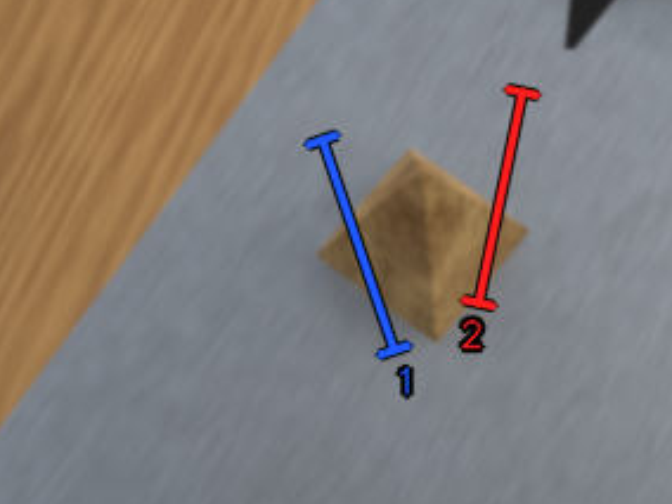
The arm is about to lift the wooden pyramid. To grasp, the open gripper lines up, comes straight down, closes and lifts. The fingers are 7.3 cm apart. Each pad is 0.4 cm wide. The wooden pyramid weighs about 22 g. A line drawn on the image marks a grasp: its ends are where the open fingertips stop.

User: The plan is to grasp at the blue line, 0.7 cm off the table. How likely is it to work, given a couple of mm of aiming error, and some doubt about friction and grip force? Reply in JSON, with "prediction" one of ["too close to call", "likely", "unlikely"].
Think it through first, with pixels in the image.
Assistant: Open fingertips: [322, 140] and [394, 350]
Way in: clear.
The fingers overlap it by 1.4 cm from their tips.
They meet a corner or a slope.
That's too steep for friction to hold.
Answer: {"prediction": "unlikely"}
